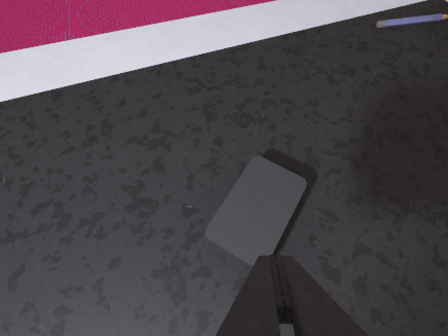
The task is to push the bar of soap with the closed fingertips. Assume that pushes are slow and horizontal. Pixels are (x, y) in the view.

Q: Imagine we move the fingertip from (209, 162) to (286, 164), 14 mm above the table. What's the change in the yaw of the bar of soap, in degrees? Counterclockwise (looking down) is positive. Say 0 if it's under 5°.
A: -36
